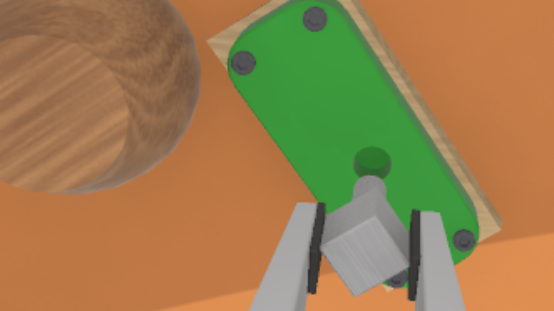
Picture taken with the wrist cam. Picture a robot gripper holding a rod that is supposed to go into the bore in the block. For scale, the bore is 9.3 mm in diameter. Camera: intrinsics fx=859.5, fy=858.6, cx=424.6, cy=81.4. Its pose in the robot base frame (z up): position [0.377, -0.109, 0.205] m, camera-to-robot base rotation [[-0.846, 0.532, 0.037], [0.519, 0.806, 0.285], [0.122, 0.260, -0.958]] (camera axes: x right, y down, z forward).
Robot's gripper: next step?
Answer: It's lined up and straight, so push it straight in.
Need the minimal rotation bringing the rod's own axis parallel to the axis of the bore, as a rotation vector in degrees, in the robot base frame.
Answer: [0, 1, 0]
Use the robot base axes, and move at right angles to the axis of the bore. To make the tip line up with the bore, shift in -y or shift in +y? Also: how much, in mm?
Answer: 0.0 mm
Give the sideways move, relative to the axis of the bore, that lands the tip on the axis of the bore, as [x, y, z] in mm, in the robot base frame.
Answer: [0.0, 0.0, 0.0]
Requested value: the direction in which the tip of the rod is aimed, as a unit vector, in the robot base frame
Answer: [-0.10, 0.01, -0.99]
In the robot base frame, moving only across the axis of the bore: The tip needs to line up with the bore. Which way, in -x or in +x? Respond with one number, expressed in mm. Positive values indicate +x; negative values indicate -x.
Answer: 0.0
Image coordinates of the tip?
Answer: [369, 190]
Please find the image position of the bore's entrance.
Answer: [372, 164]
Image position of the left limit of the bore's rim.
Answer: [353, 162]
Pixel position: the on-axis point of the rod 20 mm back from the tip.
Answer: [366, 232]
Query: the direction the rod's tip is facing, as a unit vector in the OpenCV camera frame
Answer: [-0.03, -0.31, 0.95]
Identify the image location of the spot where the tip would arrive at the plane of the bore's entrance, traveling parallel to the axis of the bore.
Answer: [372, 164]
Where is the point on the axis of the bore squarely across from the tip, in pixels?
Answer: [370, 190]
